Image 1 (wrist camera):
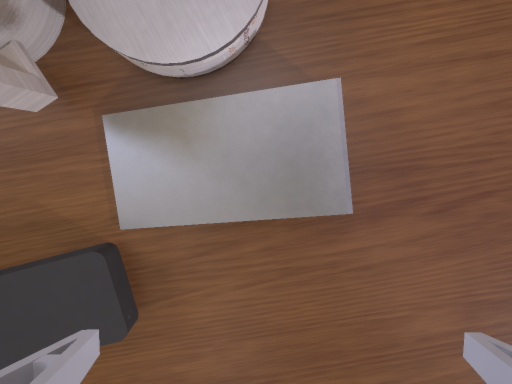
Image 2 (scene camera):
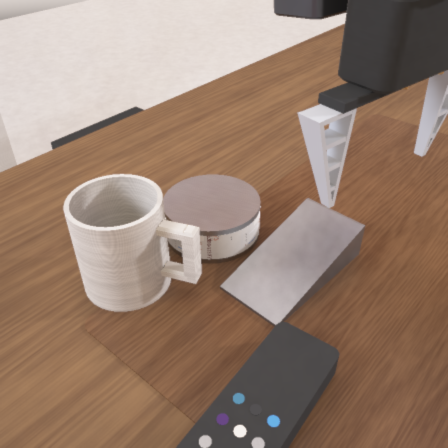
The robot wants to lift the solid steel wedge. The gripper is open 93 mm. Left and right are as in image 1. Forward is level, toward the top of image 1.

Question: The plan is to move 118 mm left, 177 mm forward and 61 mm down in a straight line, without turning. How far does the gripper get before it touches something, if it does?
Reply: About 112 mm
